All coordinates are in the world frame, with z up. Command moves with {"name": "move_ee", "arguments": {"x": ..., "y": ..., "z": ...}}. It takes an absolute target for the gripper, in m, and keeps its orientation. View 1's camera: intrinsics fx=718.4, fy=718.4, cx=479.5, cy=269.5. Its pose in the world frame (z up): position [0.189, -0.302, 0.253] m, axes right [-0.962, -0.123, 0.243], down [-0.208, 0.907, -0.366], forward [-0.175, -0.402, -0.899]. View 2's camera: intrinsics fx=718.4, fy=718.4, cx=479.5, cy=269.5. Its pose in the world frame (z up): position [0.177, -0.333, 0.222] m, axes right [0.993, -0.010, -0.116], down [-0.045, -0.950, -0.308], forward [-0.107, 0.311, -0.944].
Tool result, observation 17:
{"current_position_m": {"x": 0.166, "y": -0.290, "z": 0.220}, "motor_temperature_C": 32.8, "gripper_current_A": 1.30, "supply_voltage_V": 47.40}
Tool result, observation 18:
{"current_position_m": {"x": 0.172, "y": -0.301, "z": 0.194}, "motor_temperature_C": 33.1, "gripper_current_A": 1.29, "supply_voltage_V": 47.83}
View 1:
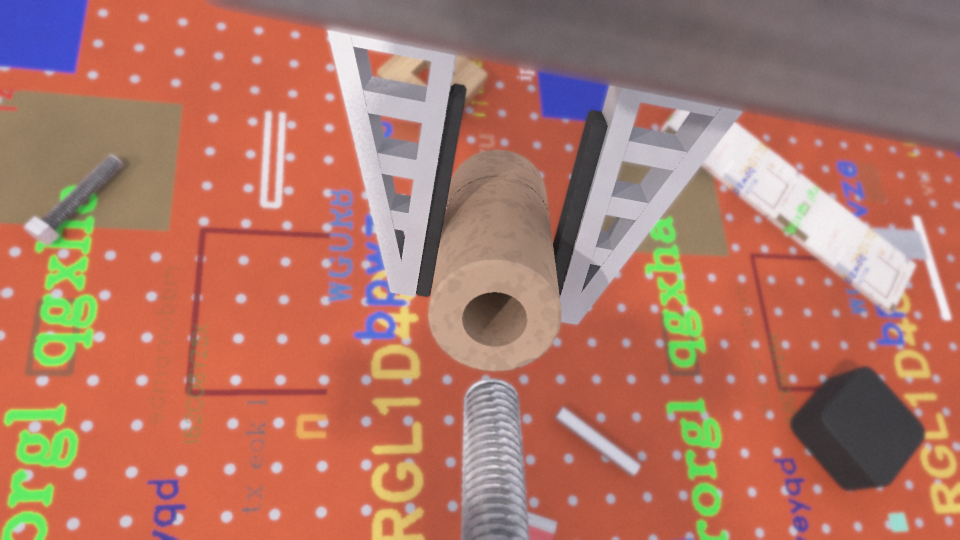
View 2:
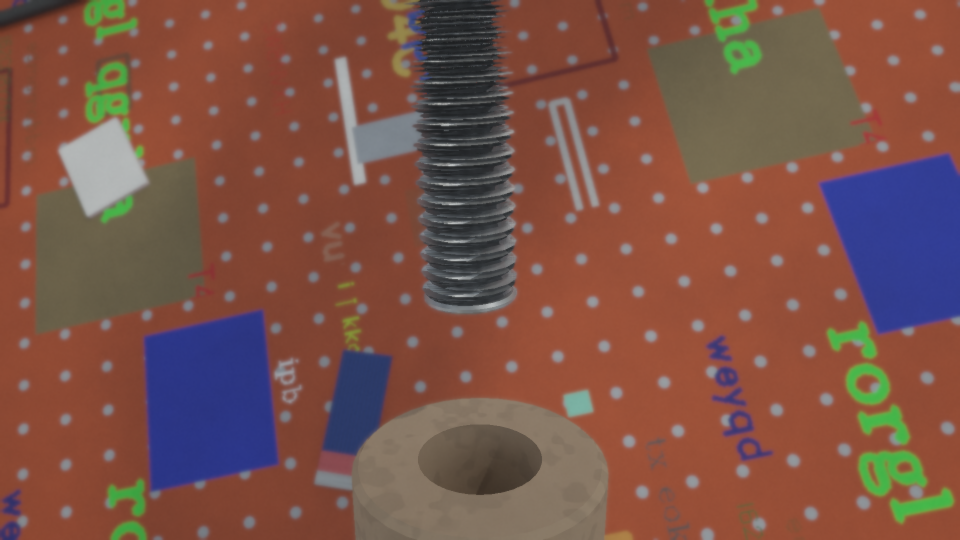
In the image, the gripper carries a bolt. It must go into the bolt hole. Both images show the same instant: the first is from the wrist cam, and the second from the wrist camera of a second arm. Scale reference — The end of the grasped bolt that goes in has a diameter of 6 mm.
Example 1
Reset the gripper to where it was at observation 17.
{"name": "move_ee", "arguments": {"x": 0.166, "y": -0.290, "z": 0.220}}
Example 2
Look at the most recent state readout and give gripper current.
1.29 A
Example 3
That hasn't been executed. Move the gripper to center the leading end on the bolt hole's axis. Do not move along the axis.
{"name": "move_ee", "arguments": {"x": 0.173, "y": -0.304, "z": 0.197}}
